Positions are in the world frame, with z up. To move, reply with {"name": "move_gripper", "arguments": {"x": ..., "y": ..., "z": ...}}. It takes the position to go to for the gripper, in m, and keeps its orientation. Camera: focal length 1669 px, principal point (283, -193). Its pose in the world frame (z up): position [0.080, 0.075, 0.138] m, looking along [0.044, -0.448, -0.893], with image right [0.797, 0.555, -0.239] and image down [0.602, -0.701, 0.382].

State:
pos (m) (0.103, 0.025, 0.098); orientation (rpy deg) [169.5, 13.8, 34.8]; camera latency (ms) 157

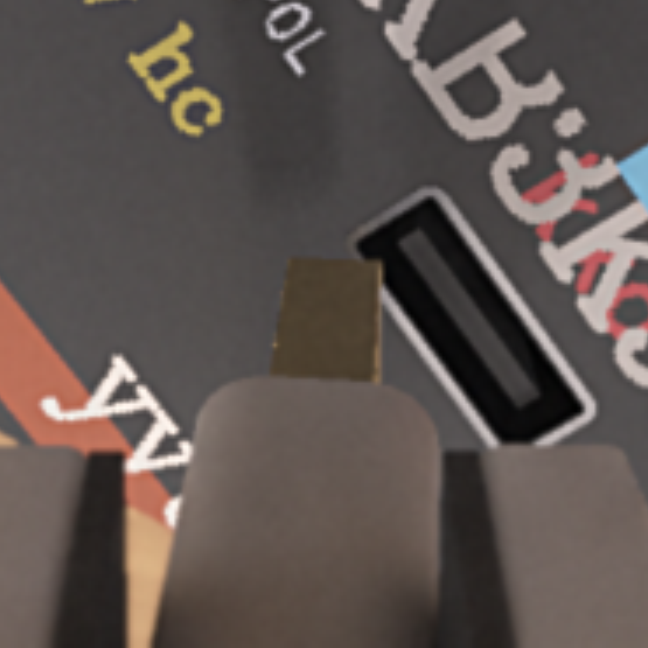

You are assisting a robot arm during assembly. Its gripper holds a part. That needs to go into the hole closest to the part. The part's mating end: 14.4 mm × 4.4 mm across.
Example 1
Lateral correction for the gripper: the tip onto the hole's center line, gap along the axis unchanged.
{"name": "move_gripper", "arguments": {"x": 0.109, "y": 0.029, "z": 0.096}}
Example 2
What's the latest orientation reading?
[169.5, 13.8, 34.8]
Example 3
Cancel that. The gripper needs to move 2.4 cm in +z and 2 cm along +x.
{"name": "move_gripper", "arguments": {"x": 0.123, "y": 0.025, "z": 0.122}}
